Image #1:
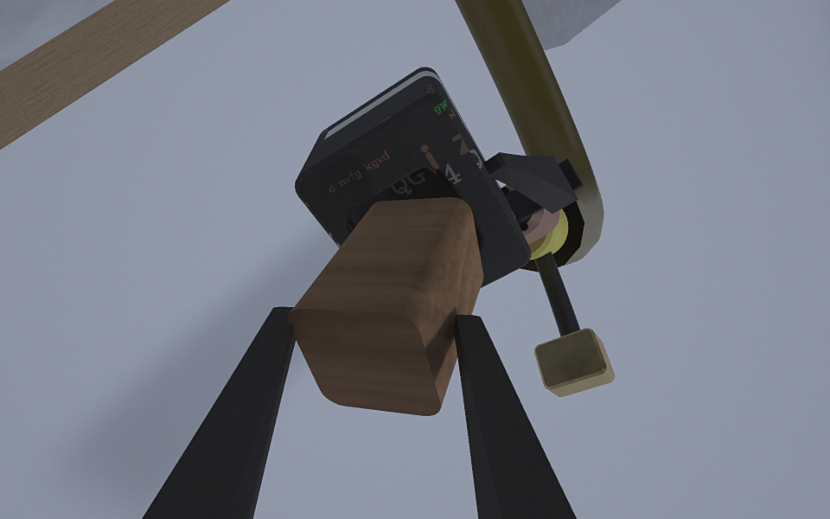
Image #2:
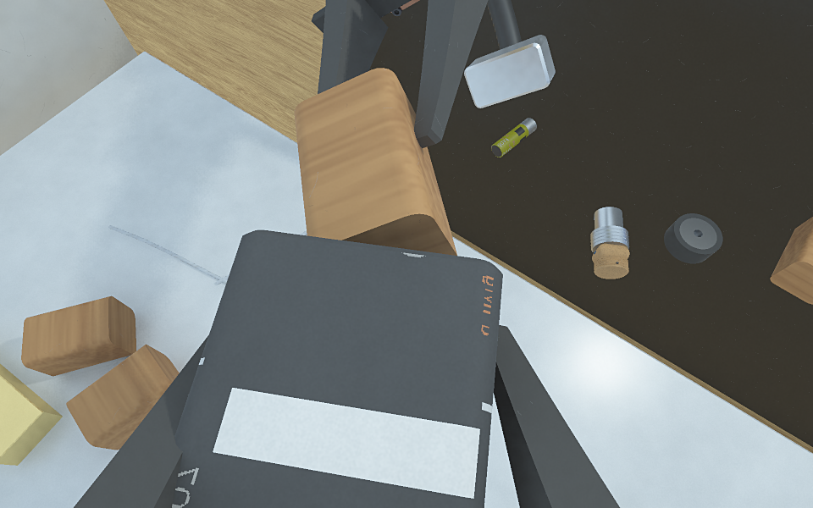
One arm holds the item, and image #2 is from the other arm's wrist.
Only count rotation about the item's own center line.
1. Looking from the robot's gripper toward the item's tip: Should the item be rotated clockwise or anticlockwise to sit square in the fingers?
clockwise

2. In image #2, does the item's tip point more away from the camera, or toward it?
toward

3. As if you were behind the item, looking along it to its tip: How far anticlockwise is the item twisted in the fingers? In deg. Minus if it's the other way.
18
